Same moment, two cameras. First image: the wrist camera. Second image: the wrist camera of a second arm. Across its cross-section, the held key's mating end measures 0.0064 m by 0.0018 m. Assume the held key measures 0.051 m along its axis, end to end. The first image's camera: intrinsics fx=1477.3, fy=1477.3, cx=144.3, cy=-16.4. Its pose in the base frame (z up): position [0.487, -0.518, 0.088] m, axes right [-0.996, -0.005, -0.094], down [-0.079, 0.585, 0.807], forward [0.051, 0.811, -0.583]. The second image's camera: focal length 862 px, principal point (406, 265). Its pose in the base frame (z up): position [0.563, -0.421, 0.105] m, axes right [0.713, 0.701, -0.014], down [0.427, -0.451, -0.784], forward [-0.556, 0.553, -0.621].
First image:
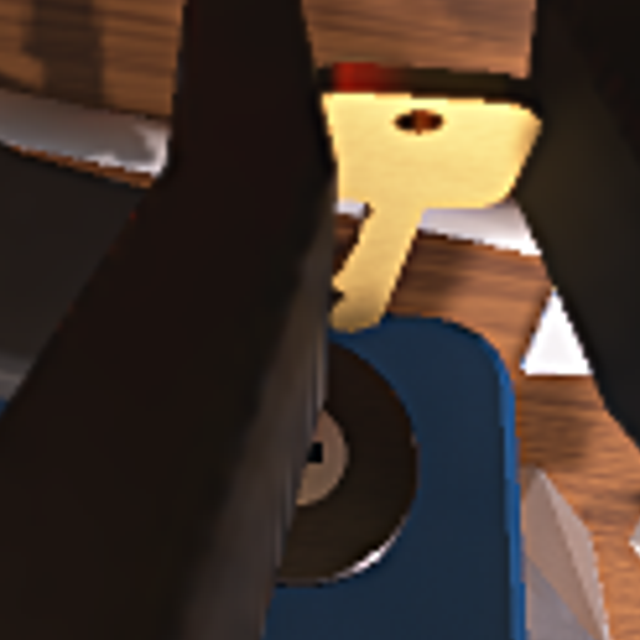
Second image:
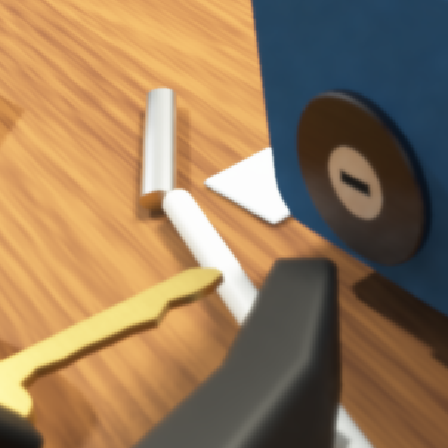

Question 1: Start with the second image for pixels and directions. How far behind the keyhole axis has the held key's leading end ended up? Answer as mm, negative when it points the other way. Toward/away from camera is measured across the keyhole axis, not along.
6.1
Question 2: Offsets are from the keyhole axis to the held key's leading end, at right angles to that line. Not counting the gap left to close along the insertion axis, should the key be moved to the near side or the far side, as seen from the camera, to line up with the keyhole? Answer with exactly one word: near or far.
near
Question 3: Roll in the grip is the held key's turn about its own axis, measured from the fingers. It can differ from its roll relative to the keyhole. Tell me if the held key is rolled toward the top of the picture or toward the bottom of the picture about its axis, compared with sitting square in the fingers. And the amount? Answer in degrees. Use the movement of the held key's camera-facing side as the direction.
4 degrees down
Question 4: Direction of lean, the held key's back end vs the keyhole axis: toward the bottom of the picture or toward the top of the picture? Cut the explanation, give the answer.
Up
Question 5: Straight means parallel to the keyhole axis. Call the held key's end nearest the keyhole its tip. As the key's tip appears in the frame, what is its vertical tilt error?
Tip tilted down
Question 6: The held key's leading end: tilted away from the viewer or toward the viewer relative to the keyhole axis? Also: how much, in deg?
1 degree away
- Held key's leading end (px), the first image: (344, 323)
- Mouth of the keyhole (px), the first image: (292, 451)
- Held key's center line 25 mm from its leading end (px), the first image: (378, 224)
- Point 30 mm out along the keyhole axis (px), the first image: (318, 353)
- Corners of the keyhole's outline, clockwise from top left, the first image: (263, 438), (323, 443), (322, 464), (262, 458)
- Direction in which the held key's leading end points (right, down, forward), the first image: [-0.01, 0.55, 0.83]
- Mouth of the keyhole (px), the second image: (355, 183)
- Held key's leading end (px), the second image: (220, 274)
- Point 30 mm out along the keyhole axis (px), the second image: (199, 268)
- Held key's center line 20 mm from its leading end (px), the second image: (99, 335)
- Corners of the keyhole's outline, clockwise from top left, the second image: (339, 168), (369, 185), (370, 198), (340, 181)
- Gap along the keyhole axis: 25.0 mm
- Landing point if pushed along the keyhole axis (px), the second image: (343, 205)
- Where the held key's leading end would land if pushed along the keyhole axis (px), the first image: (320, 406)
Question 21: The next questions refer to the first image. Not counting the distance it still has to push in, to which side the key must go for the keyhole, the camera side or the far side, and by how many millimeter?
To the camera side, 6.3 mm.
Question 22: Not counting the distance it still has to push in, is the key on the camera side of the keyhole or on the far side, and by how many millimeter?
On the far side, 6.3 mm.
